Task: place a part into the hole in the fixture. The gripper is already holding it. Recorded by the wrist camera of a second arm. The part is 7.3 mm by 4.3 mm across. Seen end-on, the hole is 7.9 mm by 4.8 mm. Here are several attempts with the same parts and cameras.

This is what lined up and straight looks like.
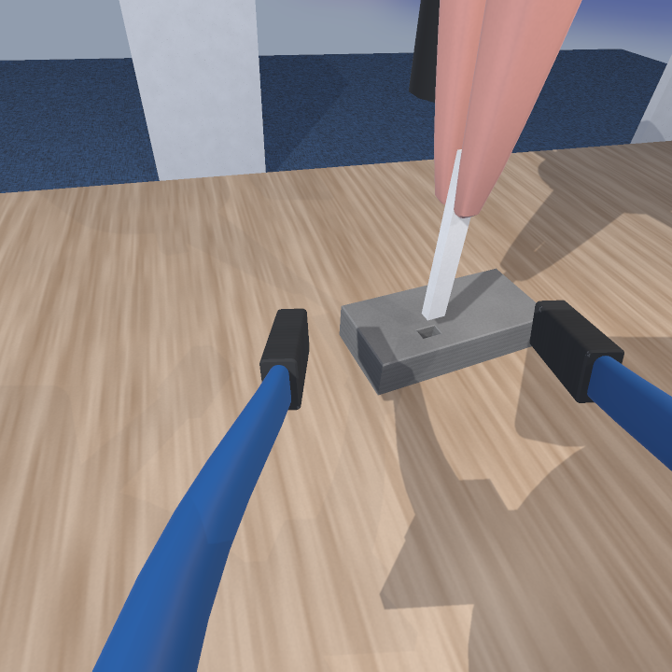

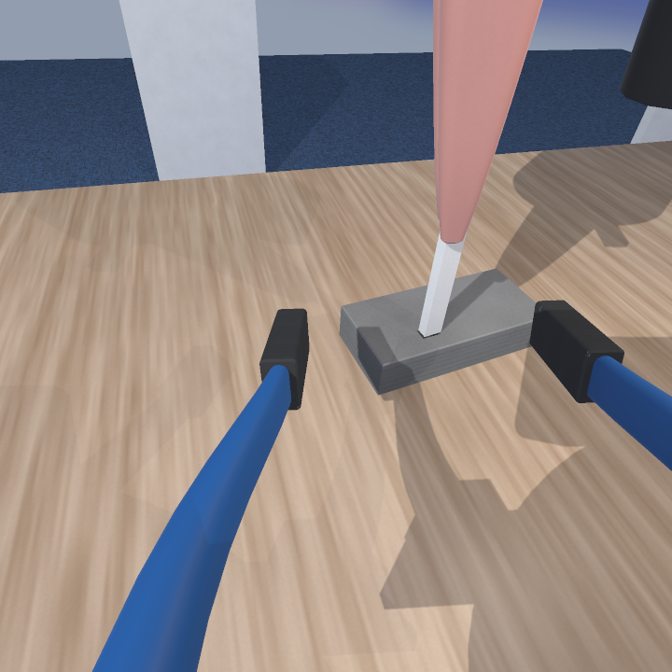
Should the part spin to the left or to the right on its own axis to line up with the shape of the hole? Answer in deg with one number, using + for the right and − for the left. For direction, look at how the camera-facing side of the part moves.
-2
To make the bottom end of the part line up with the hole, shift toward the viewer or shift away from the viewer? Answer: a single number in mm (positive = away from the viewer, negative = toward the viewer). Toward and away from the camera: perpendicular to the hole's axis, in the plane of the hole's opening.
0
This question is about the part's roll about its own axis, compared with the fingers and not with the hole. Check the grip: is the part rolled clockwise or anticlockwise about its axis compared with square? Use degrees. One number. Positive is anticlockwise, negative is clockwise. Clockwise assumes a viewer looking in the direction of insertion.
30
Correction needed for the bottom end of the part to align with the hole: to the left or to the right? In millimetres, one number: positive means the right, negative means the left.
0
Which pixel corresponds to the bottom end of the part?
(429, 330)
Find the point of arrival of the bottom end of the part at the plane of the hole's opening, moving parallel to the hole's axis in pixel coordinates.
(429, 331)

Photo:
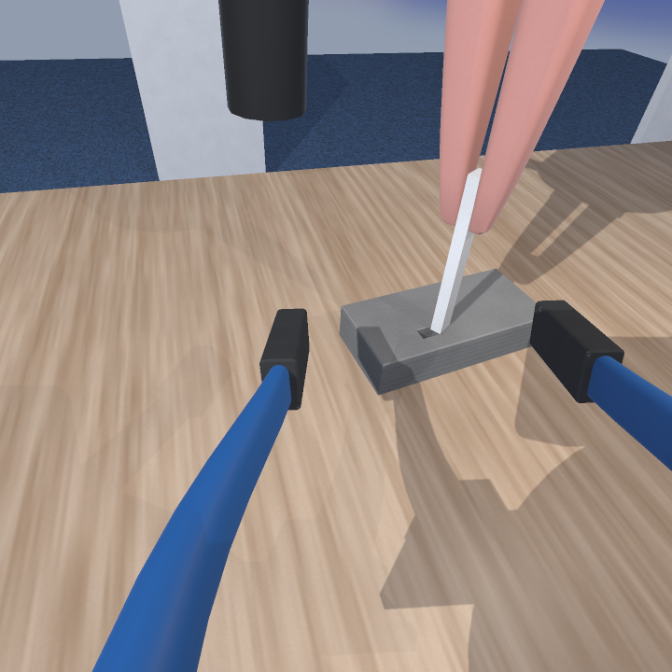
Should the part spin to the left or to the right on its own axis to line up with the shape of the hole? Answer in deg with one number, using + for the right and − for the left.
-28
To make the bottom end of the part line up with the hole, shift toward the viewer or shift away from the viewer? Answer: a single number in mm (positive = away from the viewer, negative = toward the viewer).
-4
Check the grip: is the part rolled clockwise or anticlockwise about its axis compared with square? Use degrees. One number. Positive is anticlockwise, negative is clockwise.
0
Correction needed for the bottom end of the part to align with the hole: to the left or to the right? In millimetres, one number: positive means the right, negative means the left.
-4
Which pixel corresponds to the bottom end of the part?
(439, 327)
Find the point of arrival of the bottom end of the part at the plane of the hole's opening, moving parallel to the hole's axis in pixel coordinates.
(439, 327)
